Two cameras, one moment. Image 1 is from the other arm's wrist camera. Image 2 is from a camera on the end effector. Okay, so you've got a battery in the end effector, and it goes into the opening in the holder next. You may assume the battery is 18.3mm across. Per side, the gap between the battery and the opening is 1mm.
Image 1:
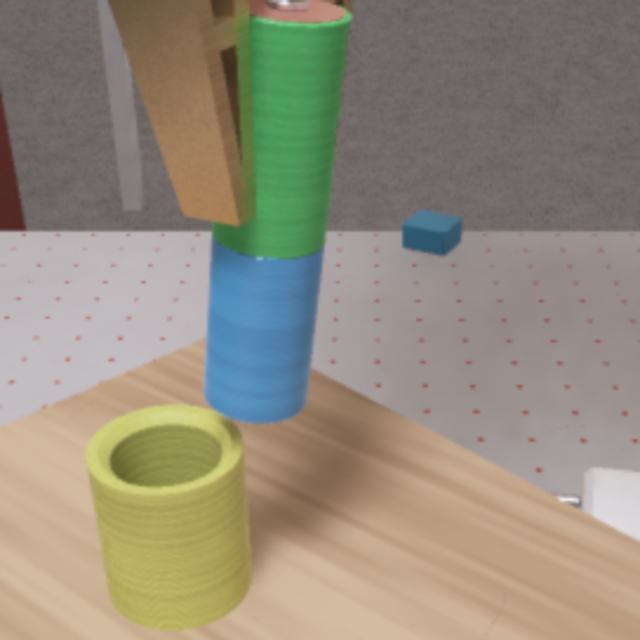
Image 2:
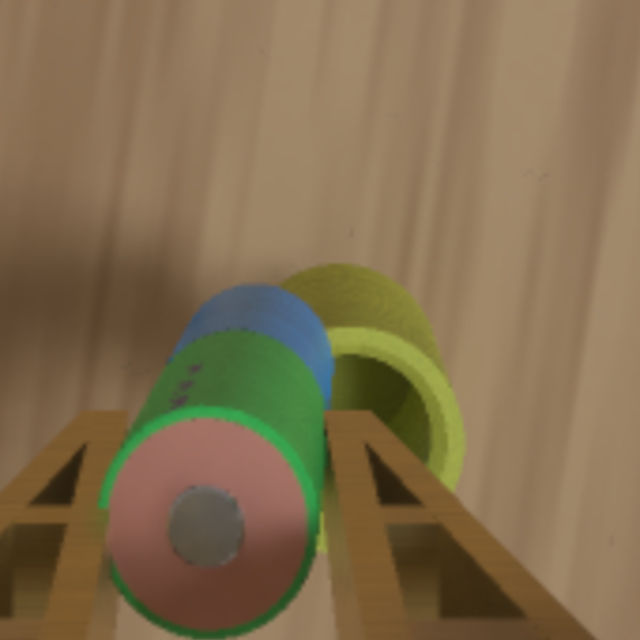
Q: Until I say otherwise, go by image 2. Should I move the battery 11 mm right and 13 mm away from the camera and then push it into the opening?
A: No. Swing the battery's rear end 3 degrees right and 6 degrees away from the camera, pivoting on its tip. Then make that move, and guide it straight in.
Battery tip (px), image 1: (255,396)
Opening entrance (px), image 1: (165,447)
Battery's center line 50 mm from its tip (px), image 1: (278,113)
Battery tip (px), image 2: (256,362)
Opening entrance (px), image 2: (351,441)
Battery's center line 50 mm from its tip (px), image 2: (221,474)
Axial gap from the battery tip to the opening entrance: 8 mm
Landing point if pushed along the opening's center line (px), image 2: (256,342)
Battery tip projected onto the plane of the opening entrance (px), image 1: (257,433)

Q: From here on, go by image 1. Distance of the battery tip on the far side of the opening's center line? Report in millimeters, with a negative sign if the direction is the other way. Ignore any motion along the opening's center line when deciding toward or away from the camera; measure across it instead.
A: 2

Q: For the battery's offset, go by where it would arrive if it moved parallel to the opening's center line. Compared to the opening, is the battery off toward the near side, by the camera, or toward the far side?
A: Toward the far side, 2 mm.
